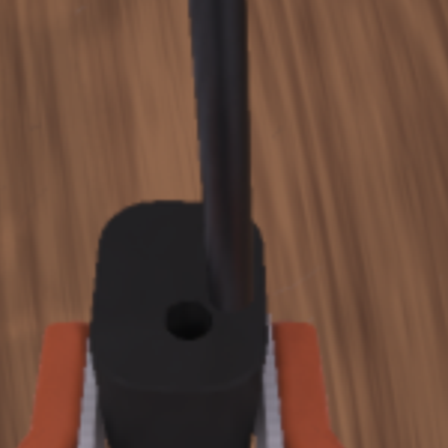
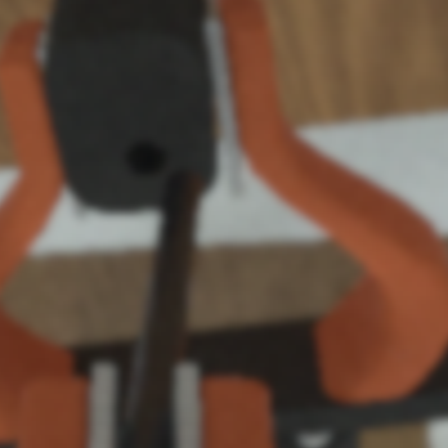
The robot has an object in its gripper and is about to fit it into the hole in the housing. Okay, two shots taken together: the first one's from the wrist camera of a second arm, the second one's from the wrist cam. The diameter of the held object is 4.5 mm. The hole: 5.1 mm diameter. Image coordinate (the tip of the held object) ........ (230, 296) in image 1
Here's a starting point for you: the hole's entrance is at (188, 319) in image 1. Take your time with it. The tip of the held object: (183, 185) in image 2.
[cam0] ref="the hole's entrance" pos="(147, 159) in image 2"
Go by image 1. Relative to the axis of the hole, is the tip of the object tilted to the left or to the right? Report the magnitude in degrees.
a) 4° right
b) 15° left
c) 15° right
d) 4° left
a
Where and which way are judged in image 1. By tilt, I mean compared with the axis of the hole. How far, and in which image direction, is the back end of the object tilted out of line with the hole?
4° to the left
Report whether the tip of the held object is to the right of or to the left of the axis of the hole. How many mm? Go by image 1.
4.3 mm right
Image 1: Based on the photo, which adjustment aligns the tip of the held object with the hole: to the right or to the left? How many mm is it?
4.3 mm left
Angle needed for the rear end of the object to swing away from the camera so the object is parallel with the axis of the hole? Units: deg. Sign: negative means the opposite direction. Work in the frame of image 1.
-8
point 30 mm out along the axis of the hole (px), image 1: (190, 103)
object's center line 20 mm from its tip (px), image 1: (223, 131)
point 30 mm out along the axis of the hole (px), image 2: (146, 334)
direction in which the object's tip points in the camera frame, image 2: [0.07, -0.64, 0.76]
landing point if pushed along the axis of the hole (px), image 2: (183, 159)
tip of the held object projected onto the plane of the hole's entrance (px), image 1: (228, 324)
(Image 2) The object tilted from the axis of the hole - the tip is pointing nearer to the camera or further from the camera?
further
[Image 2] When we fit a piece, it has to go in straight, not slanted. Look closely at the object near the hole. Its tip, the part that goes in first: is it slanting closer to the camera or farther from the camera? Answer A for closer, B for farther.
B
